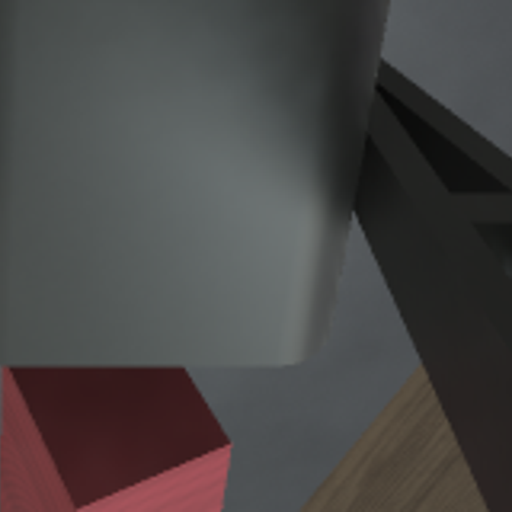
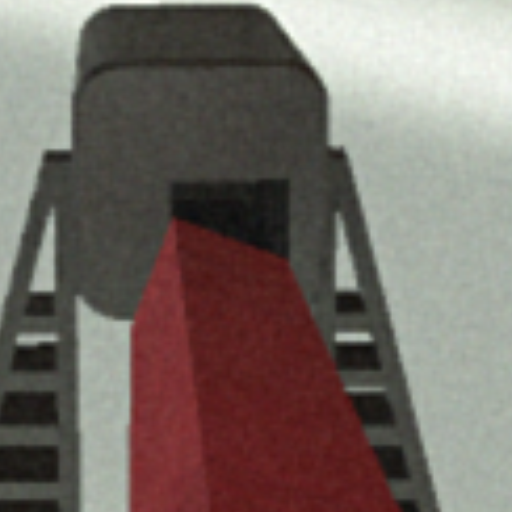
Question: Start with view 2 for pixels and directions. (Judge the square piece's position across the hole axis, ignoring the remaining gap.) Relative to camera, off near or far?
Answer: Far
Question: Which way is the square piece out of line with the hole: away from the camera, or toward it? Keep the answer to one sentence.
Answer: It is out of line away from the camera.
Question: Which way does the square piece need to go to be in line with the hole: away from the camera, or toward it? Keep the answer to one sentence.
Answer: It needs to go toward the camera.
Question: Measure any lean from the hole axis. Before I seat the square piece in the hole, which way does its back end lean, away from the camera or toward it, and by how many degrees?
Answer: Toward the camera, by 4.6 degrees.
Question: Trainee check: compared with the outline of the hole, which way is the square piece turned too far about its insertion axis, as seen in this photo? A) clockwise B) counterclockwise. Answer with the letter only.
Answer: A
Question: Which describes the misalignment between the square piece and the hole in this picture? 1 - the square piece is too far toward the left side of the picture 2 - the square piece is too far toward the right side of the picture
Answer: 1
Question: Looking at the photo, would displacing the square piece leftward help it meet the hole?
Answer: No
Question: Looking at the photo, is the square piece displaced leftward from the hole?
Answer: Yes
